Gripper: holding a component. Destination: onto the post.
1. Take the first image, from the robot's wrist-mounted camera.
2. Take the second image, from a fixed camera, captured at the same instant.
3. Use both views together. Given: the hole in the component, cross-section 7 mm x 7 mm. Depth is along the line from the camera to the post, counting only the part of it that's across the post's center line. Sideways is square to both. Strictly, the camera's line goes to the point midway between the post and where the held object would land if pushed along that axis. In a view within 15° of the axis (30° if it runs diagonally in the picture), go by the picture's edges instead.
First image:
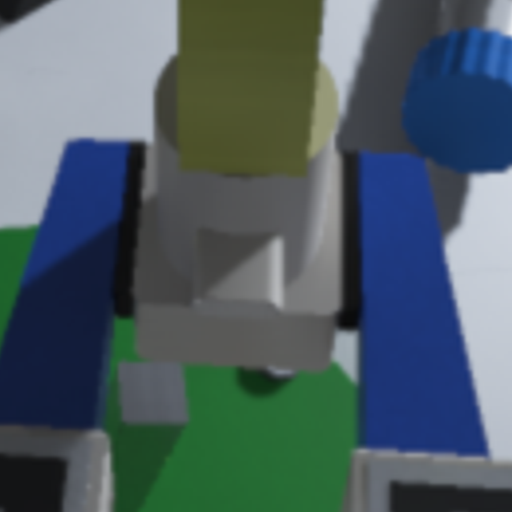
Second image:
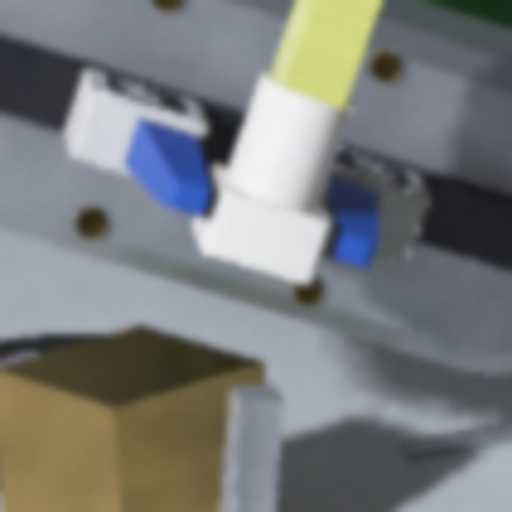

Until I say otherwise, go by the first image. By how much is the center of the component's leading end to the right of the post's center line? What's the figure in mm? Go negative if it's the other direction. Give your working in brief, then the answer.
Leading end at (236, 284), post at (152, 392)
Gap along the axis ≈ 20.2 mm
Pushed straight on, it lands at (181, 391)
Its miss has a component of 25.4 px to the right
Scale that way ≈ 10.53 px/mm
Offset = 25.4 / 10.53 = 2.4 mm
So: 2.4
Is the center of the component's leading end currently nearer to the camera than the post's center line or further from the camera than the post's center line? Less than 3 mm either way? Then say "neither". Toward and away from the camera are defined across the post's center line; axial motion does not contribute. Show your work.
The first image: leading end at (236, 284), post at (152, 392)
The second image: leading end at (250, 255), post at (258, 393)
Let g be the gap along the axis, d the offset away from the first image's camera, and s the offset to the right in the first image
s ≈ 2.4 mm
In the first image it looks 11.3 mm out along the axis: 0.5 g + 0.87 d - 0.02 s = 11.3
In the second image it looks 19.1 mm out along the axis: 0.96 g - 0.27 d + 0.06 s = 19.1
Solving: g = 20.2 mm, d = 1.5 mm
So: neither
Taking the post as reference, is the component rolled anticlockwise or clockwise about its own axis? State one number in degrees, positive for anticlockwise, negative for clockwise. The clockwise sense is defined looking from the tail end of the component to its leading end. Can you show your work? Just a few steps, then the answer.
Across its leading end, its midline runs from (142, 278) to (332, 290)
Matched to the post, that would run from (142, 292) to (330, 276)
So it's rolled about 10° clockwise
So: -10
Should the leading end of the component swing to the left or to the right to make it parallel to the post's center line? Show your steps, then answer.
Leading end at (236, 284)
30 mm back along its center line: (248, 52)
If it were straight, that would be at (352, 61)
The difference has a component of 96.8 px to the left
At about 14.64 px/mm, that's 96.8 / 14.64 = 6.6 mm
Its tail end leans asin(6.6 / 30) = 13° that way, so its leading end points to the right
So: Left
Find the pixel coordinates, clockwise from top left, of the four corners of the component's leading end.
(150, 202), (332, 212), (331, 374), (134, 362)
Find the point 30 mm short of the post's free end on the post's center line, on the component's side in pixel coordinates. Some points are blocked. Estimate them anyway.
(235, 221)
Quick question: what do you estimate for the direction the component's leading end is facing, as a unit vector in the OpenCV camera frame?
[0.04, 0.62, 0.78]
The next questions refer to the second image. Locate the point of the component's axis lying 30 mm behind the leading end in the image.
(319, 54)
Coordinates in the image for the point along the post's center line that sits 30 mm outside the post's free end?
(276, 187)
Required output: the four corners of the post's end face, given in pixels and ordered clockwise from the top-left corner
(230, 386), (274, 387), (286, 400), (241, 399)
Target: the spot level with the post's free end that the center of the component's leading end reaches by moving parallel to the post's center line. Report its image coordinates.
(238, 393)
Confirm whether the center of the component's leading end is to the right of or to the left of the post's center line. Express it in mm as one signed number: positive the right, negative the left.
-2.7
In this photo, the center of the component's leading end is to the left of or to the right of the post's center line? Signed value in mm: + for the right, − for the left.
-2.7
